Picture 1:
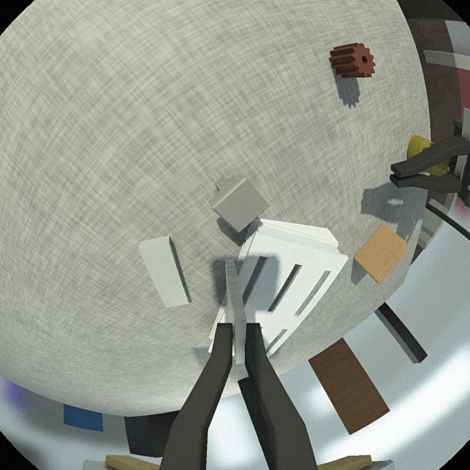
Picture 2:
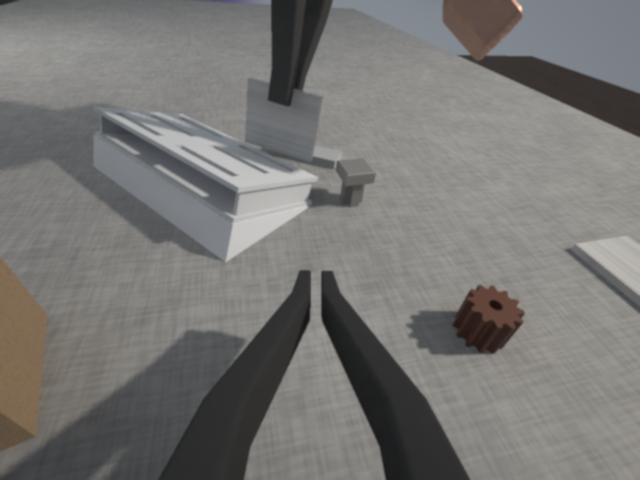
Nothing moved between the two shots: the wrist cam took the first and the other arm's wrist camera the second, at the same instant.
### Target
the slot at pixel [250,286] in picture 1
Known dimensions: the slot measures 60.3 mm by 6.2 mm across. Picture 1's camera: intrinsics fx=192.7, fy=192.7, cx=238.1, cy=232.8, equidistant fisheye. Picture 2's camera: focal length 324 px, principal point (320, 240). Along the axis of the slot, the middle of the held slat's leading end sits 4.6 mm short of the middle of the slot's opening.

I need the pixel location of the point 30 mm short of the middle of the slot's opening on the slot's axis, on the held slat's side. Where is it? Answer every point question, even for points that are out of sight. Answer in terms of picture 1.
(252, 317)
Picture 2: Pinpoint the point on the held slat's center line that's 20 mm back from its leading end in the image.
(280, 126)
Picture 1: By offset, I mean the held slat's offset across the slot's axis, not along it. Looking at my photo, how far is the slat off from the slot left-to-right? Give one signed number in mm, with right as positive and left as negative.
-15 mm
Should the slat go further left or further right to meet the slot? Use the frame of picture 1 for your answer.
right
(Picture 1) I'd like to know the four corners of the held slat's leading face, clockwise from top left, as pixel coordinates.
(224, 257), (233, 256), (234, 310), (227, 311)
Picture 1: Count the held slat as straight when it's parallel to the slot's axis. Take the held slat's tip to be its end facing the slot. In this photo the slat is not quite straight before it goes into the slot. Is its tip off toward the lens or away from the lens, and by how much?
Toward the lens, 2°
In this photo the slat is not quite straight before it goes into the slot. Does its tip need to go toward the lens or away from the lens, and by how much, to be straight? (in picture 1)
Away from the lens, 2°
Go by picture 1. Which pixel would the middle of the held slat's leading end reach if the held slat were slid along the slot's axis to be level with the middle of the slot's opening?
(230, 283)
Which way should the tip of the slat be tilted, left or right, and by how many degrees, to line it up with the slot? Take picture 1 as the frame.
Right, 8 degrees
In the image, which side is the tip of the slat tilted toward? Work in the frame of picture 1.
Left
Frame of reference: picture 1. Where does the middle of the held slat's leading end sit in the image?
(230, 288)
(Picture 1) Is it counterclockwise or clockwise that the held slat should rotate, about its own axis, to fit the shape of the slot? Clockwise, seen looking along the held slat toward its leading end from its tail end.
Clockwise
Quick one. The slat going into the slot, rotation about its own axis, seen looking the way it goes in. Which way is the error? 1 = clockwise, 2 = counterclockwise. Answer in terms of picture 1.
2
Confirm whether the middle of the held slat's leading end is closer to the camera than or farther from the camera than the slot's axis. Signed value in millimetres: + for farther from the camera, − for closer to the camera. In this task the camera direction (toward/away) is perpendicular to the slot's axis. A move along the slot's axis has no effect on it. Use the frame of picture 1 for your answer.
-4
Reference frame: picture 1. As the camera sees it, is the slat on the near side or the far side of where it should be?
the near side
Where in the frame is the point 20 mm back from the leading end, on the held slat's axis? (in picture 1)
(233, 308)
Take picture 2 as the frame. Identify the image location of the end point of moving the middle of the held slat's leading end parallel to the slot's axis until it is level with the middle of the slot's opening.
(276, 156)
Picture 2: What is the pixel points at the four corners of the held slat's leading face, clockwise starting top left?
(244, 141), (248, 140), (312, 160), (309, 162)
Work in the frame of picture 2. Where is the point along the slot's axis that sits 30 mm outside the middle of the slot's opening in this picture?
(271, 118)
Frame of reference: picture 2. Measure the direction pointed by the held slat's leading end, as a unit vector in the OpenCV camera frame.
[-0.17, 0.82, 0.55]
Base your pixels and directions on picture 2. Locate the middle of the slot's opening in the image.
(264, 157)
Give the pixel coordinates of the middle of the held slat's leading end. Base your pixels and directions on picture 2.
(278, 150)
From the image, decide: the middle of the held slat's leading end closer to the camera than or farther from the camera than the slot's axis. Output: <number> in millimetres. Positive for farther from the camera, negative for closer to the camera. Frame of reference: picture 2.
13
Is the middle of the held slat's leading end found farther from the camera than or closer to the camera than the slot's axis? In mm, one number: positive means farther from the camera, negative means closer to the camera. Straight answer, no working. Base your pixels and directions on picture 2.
13
